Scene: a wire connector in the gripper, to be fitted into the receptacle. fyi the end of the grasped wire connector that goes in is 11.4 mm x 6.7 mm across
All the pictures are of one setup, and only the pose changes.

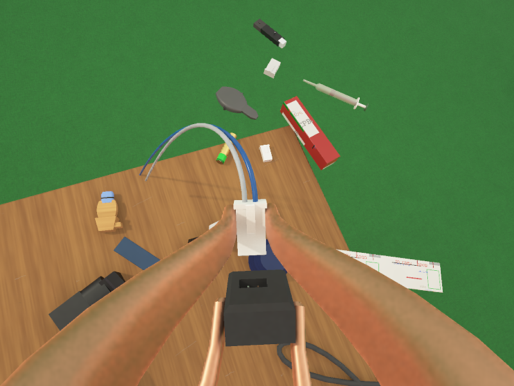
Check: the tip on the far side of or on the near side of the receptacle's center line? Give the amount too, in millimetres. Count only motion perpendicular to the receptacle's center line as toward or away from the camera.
0 mm
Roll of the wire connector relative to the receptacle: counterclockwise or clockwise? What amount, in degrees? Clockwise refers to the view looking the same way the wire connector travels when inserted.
0°
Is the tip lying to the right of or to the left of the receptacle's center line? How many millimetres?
0 mm
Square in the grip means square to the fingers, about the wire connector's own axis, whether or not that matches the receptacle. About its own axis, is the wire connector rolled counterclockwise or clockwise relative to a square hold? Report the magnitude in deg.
0°
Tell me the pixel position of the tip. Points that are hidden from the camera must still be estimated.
(251, 252)
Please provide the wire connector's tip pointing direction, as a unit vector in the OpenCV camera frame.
[0.03, 0.98, 0.21]

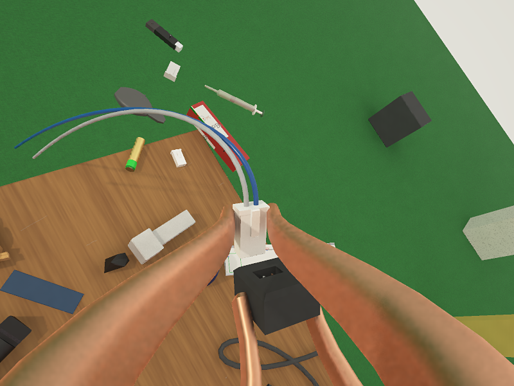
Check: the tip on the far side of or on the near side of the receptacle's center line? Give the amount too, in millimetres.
near side, 4 mm
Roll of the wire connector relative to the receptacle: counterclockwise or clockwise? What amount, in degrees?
clockwise, 2°
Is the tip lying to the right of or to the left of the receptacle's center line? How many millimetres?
left, 8 mm
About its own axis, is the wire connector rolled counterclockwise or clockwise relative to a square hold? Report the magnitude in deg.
counterclockwise, 23°
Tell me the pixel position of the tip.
(249, 252)
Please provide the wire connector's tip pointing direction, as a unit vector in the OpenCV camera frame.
[-0.04, 0.94, 0.35]

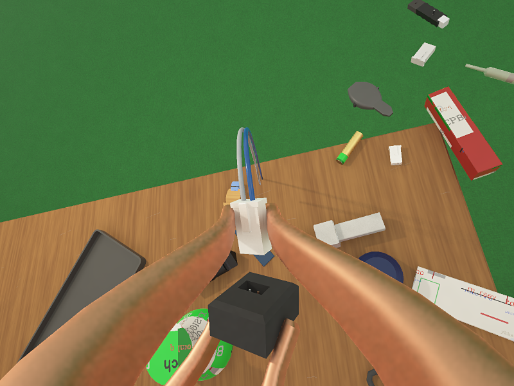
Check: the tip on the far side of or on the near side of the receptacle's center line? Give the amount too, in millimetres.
near side, 2 mm
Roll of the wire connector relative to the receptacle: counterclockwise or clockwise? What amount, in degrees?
counterclockwise, 1°
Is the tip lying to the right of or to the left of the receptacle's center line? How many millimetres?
right, 1 mm
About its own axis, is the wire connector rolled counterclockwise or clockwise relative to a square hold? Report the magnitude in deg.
clockwise, 31°
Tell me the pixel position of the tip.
(255, 251)
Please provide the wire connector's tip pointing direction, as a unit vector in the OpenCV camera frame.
[0.14, 0.98, 0.15]

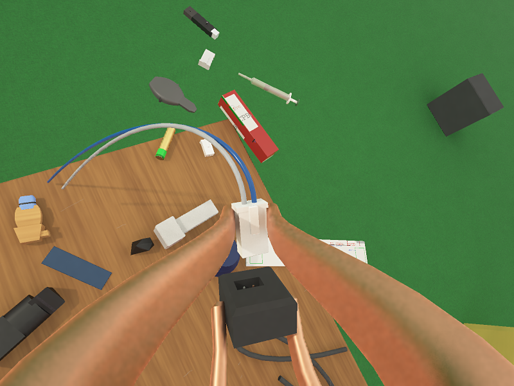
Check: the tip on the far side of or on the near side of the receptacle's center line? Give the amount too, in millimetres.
near side, 2 mm
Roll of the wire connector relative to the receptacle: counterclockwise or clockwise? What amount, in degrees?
counterclockwise, 4°
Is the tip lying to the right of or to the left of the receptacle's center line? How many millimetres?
right, 2 mm
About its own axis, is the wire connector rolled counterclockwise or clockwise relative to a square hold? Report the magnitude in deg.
counterclockwise, 19°
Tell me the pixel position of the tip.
(253, 252)
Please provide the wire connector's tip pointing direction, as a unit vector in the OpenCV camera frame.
[0.06, 0.96, 0.27]

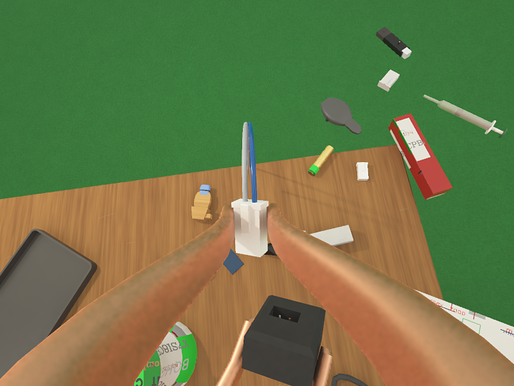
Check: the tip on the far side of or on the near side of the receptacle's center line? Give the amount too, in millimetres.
far side, 4 mm
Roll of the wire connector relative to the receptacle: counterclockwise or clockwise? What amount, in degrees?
clockwise, 7°
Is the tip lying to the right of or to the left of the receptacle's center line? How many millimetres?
left, 16 mm
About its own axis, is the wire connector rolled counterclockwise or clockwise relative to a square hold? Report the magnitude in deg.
clockwise, 29°
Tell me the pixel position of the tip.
(251, 252)
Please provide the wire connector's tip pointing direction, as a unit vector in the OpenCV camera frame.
[0.03, 0.98, 0.21]

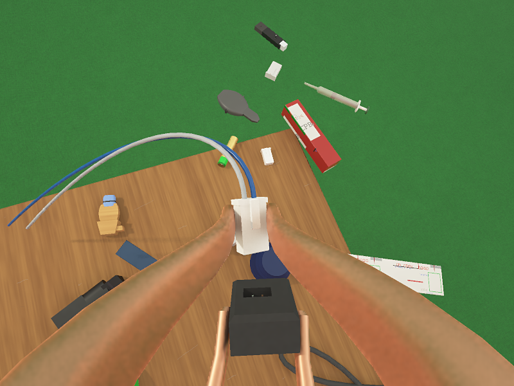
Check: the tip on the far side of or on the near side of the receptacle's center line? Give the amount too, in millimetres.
near side, 2 mm
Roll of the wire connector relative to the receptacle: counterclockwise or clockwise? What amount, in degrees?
counterclockwise, 26°
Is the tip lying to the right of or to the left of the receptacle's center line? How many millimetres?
left, 1 mm
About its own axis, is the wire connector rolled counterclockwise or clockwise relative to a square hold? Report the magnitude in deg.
counterclockwise, 26°
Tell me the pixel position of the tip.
(253, 251)
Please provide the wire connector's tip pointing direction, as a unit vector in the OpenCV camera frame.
[0.07, 1.00, 0.06]

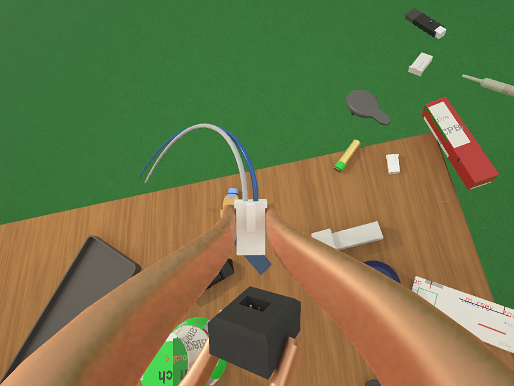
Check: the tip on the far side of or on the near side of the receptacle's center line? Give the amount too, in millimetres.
far side, 2 mm
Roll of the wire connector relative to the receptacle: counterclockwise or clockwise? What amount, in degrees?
counterclockwise, 32°
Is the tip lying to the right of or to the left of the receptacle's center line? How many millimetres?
left, 1 mm
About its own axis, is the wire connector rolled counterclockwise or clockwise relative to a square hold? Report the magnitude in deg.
0°
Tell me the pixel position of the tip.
(251, 252)
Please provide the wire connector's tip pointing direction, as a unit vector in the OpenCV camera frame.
[0.00, 0.98, 0.18]

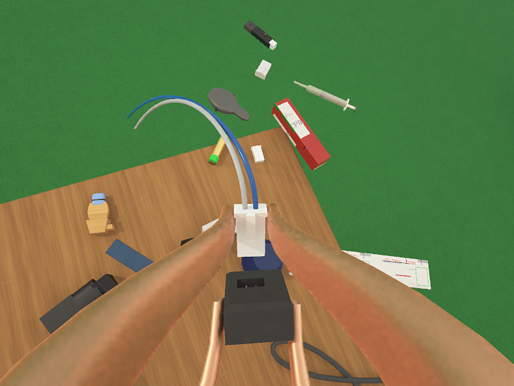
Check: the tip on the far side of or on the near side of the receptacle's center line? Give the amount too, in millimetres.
far side, 2 mm
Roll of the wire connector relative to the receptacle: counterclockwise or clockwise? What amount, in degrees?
clockwise, 1°
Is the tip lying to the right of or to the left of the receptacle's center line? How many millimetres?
0 mm
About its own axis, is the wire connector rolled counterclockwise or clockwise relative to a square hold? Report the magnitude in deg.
counterclockwise, 1°
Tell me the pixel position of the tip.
(250, 251)
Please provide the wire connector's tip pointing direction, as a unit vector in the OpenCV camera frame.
[0.00, 0.89, 0.46]
